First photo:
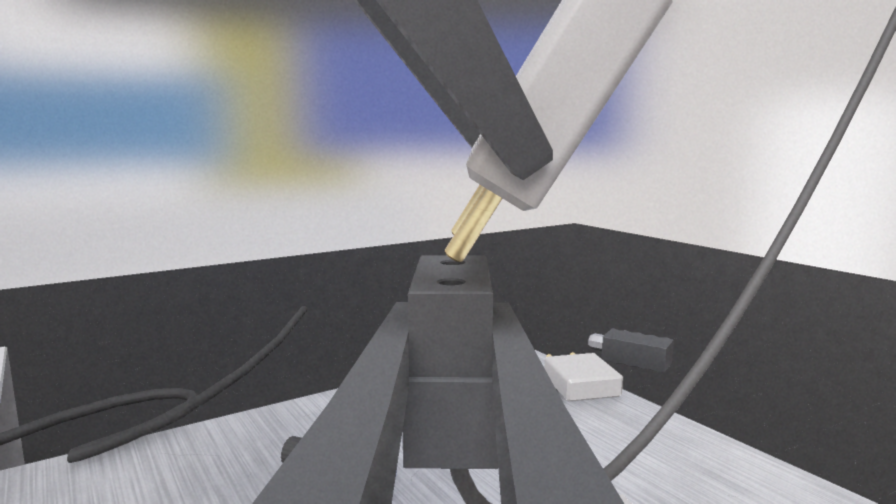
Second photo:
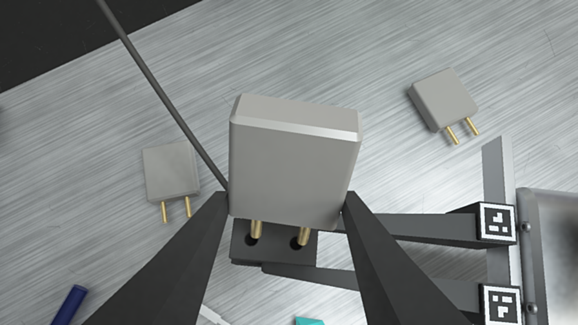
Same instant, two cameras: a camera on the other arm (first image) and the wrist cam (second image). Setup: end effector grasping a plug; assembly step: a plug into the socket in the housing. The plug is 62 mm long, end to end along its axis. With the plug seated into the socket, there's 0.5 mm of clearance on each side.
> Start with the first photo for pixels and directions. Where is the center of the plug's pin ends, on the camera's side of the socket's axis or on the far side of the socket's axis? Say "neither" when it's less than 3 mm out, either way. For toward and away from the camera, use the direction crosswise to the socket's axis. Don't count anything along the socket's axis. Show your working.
Tip at (455, 246), socket at (452, 271)
Gap along the axis ≈ 6.3 mm
Pushed straight in, it lands at (455, 273)
Its miss has a component of 2.4 px towards the camera
Scale that way ≈ 1.03 px/mm
Offset = 2.4 / 1.03 = 2.3 mm
=> neither

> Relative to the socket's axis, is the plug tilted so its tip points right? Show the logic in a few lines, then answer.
Tip at (455, 246)
50 mm back along its center line: (584, 41)
If it were straight, that would be at (454, 6)
The difference has a component of 128.2 px right
At about 4.93 px/mm, that's 128.2 / 4.93 = 26.0 mm
Its tail end leans asin(26.0 / 50) = 31° that way, so its tip points left
=> no

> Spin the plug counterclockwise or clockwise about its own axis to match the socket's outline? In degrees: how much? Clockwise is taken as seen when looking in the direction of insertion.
counterclockwise, 2 deg

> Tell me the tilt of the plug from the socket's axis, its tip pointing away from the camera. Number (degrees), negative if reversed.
5

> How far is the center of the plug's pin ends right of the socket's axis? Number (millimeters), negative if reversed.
0.8

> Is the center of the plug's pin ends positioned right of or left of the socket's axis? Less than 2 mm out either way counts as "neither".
neither

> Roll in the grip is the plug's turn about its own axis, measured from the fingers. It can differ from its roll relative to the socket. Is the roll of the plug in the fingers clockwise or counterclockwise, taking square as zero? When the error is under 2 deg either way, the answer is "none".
clockwise
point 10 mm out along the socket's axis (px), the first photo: (451, 227)
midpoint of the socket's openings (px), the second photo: (273, 241)
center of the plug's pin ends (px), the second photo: (278, 238)
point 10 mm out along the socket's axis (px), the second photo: (272, 238)
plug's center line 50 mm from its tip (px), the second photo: (293, 143)
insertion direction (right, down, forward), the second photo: [0.01, 0.29, 0.96]
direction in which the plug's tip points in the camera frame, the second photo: [-0.11, 0.74, 0.67]
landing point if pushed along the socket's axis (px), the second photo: (279, 239)
